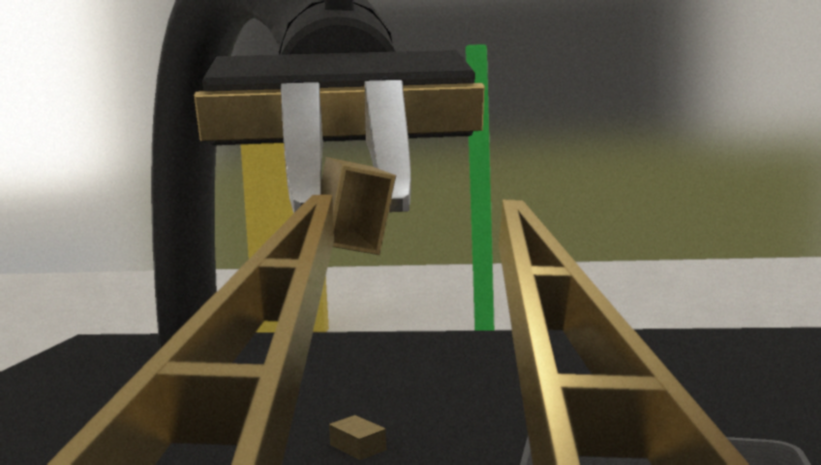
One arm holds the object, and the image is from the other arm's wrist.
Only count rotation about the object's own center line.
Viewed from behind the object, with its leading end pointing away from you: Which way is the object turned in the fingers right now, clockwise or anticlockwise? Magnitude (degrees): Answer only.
14 deg anticlockwise

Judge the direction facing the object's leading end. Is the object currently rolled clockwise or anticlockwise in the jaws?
Clockwise

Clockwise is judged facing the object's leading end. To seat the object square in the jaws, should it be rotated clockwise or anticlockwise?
Anticlockwise
